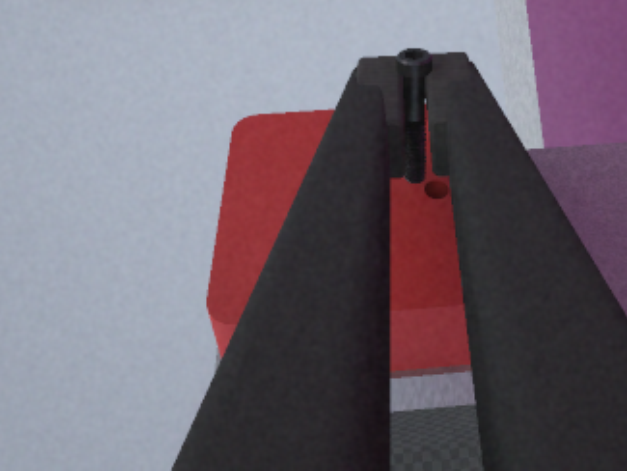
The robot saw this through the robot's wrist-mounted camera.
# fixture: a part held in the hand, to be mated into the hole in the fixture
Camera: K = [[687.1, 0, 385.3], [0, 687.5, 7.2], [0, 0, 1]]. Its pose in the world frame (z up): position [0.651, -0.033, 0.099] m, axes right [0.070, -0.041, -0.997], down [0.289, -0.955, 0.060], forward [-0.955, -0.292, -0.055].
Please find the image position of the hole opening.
(436, 189)
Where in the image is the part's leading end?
(415, 177)
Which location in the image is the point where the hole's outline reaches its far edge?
(436, 180)
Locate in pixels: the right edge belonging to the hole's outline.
(448, 190)
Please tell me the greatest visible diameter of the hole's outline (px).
25 px
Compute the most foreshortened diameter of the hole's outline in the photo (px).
19 px
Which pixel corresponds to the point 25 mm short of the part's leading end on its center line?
(414, 55)
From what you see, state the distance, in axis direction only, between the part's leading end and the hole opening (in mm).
2.2 mm
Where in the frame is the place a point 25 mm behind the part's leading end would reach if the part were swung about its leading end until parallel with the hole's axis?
(415, 71)
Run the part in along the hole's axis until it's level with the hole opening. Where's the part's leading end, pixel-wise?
(415, 185)
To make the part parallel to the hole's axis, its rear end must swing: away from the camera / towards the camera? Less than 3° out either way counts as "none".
towards
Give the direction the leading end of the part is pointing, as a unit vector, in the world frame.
[-0.10, -1.00, 0.01]
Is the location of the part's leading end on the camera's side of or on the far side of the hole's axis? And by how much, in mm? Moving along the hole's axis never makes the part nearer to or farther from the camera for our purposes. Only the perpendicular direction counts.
far side, 0.7 mm
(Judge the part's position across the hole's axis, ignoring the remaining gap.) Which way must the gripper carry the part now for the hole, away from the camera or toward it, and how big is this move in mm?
Toward the camera, 0.7 mm.
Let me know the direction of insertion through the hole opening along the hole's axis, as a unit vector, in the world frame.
[-0.29, -0.96, 0.00]
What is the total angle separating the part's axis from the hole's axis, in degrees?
11°
